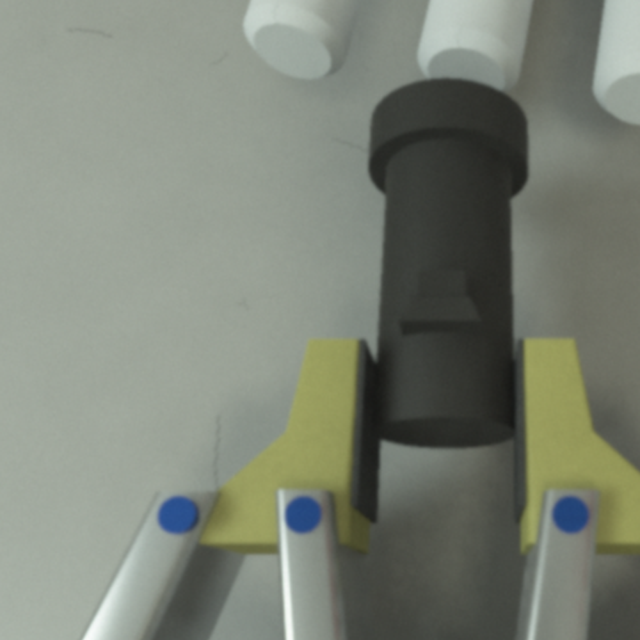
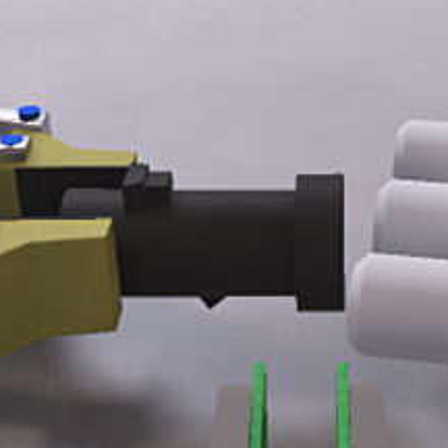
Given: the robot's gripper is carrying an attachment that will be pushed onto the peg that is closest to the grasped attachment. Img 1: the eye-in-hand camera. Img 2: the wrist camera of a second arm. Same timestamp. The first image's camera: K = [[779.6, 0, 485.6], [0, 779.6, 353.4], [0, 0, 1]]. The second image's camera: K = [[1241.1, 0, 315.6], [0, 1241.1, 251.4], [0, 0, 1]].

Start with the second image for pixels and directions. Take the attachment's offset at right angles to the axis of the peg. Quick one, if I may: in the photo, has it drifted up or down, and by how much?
Down, 3.9 mm

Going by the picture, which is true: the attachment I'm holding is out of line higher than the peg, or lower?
lower

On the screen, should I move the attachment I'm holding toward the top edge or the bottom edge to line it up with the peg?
top

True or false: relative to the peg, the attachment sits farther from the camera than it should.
True

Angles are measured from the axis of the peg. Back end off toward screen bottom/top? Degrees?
Toward screen bottom, 5°

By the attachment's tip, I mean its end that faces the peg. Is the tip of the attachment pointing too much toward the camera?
No

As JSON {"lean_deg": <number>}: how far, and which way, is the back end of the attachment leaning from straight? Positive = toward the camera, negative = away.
{"lean_deg": 8}

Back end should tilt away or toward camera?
away
